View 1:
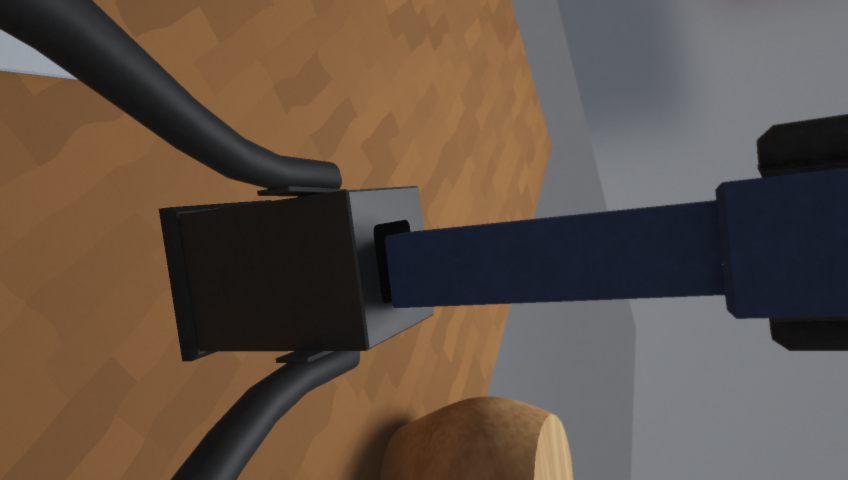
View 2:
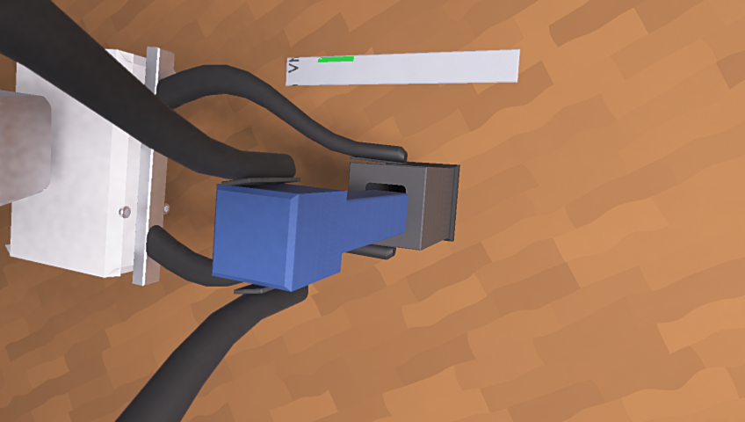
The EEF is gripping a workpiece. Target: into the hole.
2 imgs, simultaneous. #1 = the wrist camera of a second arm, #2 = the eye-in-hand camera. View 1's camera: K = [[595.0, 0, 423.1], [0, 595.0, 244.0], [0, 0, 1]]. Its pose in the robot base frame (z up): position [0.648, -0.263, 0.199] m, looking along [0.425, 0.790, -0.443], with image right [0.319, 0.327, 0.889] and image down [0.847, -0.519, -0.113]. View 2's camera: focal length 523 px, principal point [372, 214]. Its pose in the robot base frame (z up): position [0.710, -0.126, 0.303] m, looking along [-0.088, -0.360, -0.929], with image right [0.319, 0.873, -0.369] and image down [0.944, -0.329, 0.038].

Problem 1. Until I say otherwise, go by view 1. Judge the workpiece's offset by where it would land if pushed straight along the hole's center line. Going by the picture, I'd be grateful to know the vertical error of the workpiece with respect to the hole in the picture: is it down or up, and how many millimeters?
Down, 1.6 mm

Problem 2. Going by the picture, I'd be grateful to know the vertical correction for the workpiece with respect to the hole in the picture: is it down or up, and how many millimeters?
Up, 1.6 mm

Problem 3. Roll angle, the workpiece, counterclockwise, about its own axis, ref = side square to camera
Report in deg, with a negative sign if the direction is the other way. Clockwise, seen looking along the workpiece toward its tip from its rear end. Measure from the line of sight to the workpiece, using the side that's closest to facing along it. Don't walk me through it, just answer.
5

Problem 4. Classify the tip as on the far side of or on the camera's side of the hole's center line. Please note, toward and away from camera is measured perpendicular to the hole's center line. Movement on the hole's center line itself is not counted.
Far side

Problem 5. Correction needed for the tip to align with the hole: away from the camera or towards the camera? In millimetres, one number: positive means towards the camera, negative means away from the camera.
1.8

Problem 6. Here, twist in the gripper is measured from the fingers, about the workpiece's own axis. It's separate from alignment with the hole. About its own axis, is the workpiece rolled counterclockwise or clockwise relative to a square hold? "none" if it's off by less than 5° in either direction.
Clockwise
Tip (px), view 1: [405, 268]
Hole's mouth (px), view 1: [396, 259]
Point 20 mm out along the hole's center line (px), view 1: [502, 251]
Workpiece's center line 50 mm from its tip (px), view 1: [710, 245]
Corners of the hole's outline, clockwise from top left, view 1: [372, 225], [408, 218], [418, 290], [382, 305]
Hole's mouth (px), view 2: [384, 205]
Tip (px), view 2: [387, 211]
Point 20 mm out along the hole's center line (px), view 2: [359, 209]
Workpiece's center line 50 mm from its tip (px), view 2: [312, 225]
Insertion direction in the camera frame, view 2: [0.37, -0.07, 0.93]
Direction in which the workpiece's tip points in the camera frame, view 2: [0.37, -0.07, 0.93]
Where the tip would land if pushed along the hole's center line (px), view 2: [388, 211]
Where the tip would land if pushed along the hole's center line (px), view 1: [401, 268]
